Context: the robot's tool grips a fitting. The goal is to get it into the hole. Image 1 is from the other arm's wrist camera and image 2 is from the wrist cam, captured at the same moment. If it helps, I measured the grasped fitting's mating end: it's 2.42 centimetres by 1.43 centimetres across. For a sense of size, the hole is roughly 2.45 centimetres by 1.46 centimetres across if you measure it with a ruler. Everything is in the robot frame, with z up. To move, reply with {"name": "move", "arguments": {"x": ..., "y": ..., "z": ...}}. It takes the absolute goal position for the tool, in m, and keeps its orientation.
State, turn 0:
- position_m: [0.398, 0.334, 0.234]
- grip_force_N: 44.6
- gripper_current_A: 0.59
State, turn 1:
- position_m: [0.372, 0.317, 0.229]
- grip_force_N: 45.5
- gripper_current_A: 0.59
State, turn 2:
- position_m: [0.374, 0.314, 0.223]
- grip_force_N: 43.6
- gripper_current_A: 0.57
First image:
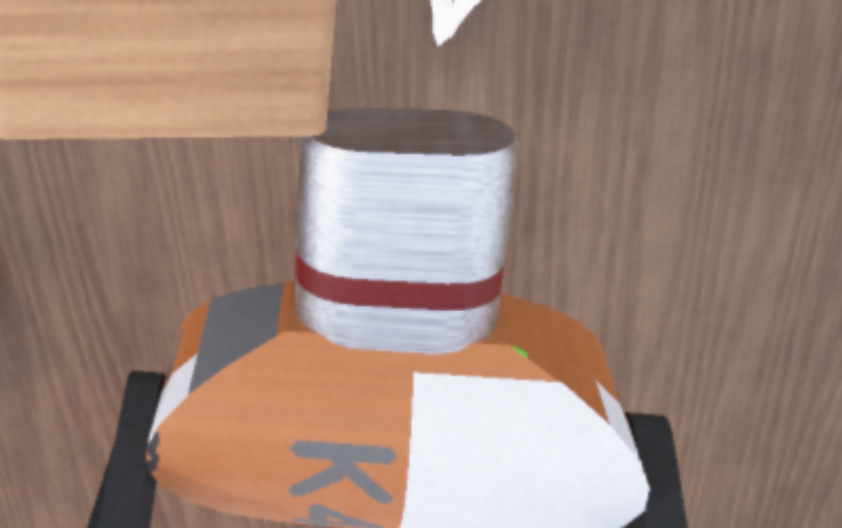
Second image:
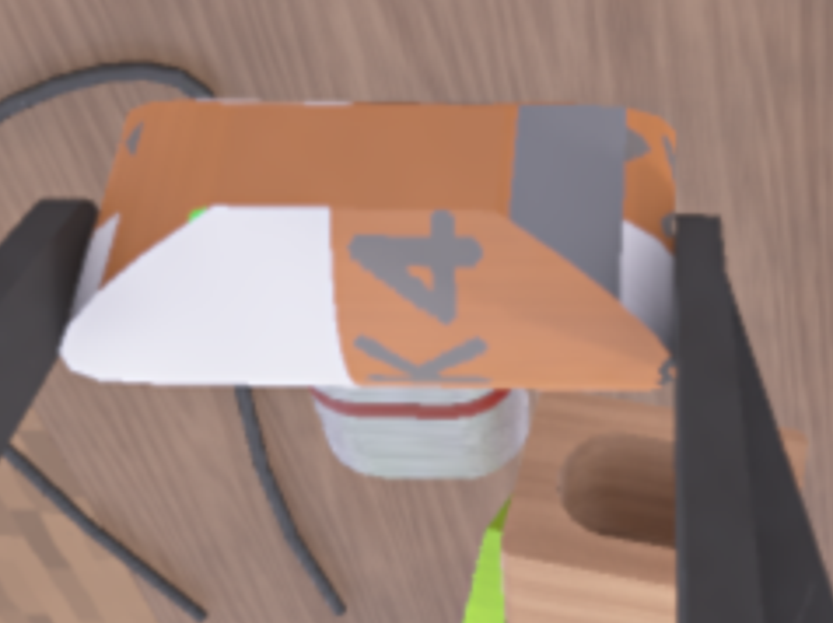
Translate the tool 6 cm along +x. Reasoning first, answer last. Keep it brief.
Now at [0.374, 0.314, 0.223]
Move by [0.060, 0.000, 0.000]
x: 0.374 + 0.060 = 0.434
y: 0.314 + 0.000 = 0.314
z: 0.223 + 0.000 = 0.223
=> {"name": "move", "arguments": {"x": 0.434, "y": 0.314, "z": 0.223}}

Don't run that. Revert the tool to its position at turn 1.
{"name": "move", "arguments": {"x": 0.372, "y": 0.317, "z": 0.229}}
